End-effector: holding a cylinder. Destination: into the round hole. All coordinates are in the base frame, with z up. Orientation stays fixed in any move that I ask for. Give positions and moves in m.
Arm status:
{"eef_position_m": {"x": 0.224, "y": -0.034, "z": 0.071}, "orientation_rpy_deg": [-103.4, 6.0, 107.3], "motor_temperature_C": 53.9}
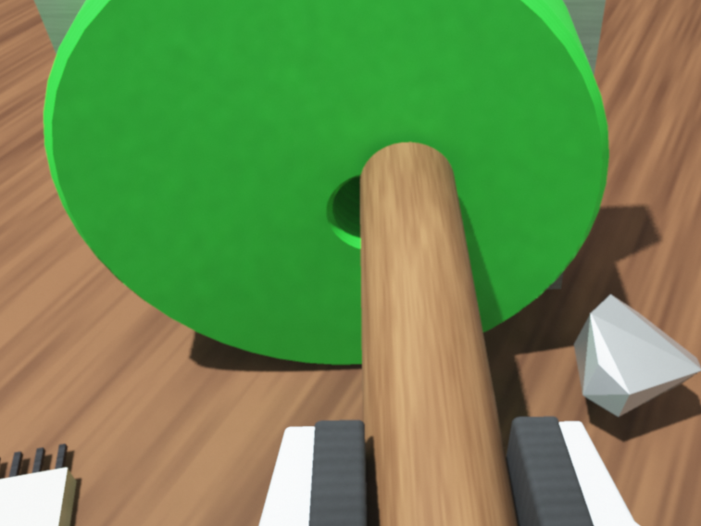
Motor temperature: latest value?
53.9 C
